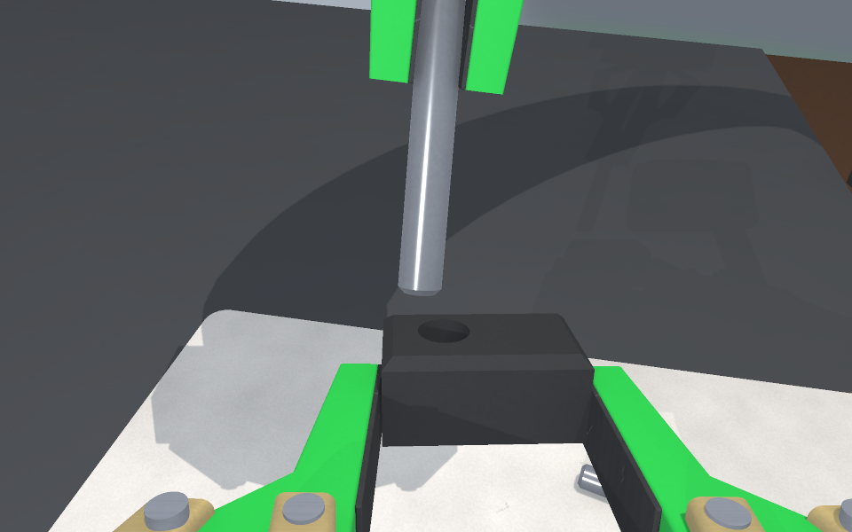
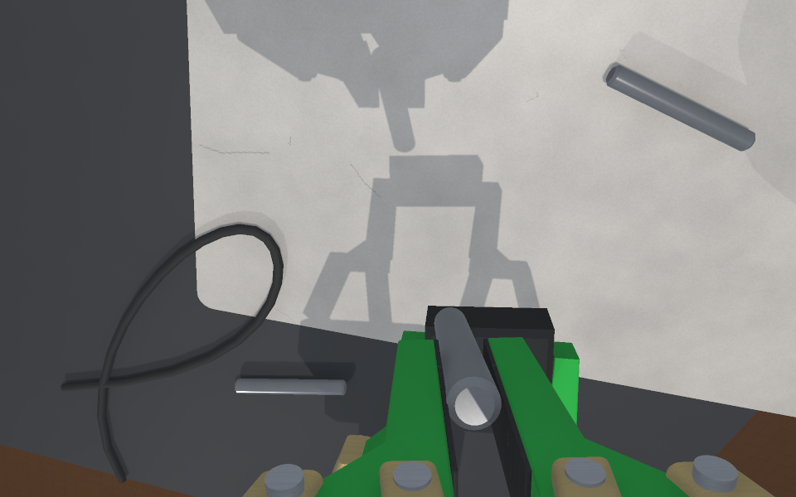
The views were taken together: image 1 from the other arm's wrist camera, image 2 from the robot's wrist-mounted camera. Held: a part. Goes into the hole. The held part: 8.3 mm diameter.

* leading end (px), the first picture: x=419, y=293
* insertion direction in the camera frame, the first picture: [-0.01, 0.94, 0.34]

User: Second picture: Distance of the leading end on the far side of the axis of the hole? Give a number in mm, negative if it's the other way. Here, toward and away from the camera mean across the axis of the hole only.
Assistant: -11.7

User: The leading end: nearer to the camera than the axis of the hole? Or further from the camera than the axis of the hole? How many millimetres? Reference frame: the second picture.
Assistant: 11.7 mm nearer
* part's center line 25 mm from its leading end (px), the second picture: x=456, y=345

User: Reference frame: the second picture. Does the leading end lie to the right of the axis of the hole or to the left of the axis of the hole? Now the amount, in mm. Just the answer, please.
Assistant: 4.0 mm left
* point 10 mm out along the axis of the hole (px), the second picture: x=464, y=378
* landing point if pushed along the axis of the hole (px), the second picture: x=450, y=318
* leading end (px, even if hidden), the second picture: x=450, y=322

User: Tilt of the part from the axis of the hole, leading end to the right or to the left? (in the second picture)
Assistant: left

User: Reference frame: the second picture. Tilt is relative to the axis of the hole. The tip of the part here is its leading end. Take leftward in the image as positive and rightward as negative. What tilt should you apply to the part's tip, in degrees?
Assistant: -4.3°

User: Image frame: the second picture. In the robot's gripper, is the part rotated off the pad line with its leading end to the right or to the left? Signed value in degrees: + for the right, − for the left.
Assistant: 1.5

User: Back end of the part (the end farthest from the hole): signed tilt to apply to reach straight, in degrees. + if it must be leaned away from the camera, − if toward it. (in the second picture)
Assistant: 13.5°

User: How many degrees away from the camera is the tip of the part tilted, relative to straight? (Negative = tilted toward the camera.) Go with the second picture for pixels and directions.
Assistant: 13.5°
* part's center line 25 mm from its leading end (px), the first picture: x=429, y=161
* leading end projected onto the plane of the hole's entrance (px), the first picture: x=419, y=303
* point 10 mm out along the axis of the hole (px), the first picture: x=445, y=277
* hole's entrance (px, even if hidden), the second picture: x=464, y=359
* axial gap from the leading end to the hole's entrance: 2.1 mm
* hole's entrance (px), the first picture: x=443, y=330

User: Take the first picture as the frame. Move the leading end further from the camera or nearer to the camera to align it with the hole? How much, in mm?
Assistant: 11.4 mm nearer

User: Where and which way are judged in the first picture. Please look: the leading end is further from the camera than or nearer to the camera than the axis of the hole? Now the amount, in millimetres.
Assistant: 11.4 mm further
